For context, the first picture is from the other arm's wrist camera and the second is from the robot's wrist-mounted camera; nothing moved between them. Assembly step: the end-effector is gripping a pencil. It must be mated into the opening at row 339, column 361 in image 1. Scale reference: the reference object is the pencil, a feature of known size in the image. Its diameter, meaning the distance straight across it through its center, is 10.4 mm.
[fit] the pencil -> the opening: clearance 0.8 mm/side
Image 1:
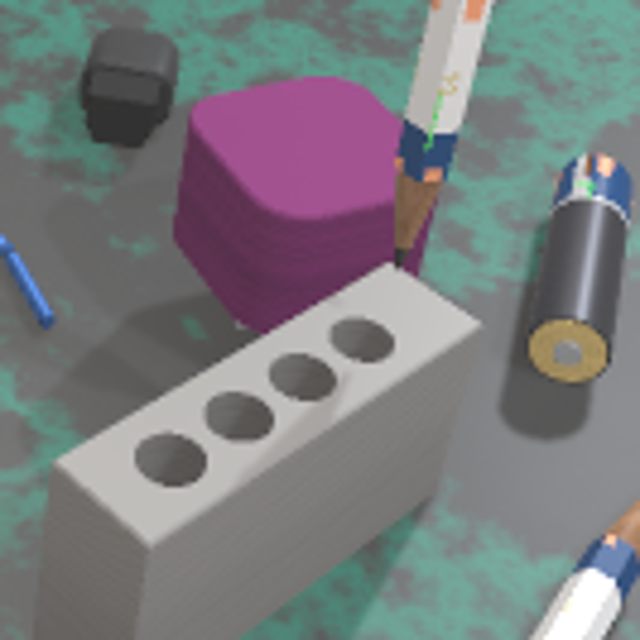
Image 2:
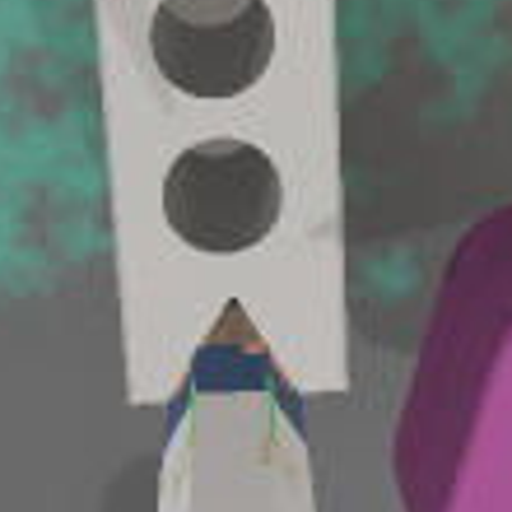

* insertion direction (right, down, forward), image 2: [-0.03, -0.33, 0.94]
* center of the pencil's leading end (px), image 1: (397, 268)
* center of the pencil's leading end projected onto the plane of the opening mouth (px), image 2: (229, 257)
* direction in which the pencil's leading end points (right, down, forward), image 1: [-0.11, 0.79, 0.61]
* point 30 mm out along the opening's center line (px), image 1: (393, 207)
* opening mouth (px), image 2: (222, 196)
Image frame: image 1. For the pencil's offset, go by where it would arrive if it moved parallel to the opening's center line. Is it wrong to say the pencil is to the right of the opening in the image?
No
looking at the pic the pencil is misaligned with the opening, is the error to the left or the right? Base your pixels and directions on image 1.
to the right
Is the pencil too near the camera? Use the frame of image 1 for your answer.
No
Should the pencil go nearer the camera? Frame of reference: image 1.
Yes
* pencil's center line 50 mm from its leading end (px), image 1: (453, 37)
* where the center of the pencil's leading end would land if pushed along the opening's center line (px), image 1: (383, 324)
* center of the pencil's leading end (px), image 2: (232, 303)
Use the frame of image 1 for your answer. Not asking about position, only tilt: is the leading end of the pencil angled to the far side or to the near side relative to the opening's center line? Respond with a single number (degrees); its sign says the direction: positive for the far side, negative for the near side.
+3
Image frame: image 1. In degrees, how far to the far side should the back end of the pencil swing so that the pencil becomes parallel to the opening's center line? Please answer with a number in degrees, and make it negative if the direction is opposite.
+3
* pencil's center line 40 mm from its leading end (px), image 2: (235, 485)
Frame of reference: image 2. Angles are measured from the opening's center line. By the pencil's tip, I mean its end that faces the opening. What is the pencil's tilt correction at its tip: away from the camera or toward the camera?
The tip needs 2° toward the camera.
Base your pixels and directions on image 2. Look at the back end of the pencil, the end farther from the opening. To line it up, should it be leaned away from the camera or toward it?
Away
